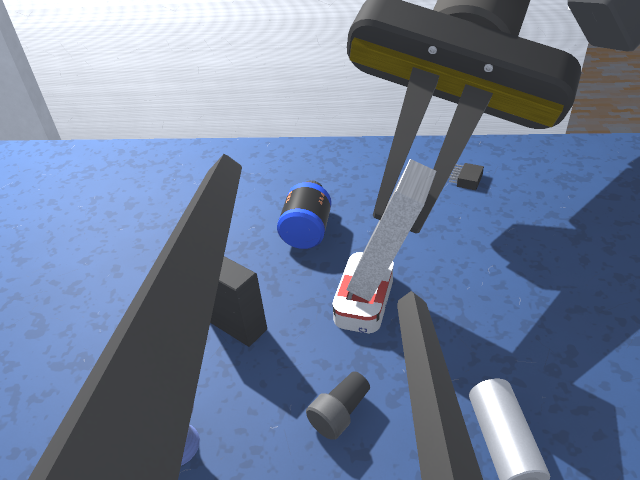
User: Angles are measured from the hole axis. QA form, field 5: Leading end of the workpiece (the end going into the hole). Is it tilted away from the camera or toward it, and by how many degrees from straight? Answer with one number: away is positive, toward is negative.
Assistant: 3°

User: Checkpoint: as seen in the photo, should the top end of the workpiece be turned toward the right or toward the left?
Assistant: left

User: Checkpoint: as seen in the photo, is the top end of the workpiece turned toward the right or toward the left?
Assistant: right

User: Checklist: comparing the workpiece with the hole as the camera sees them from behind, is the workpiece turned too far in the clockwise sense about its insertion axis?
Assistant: Yes

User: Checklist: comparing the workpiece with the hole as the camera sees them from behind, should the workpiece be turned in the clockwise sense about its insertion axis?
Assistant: No

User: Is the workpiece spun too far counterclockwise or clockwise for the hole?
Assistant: Clockwise
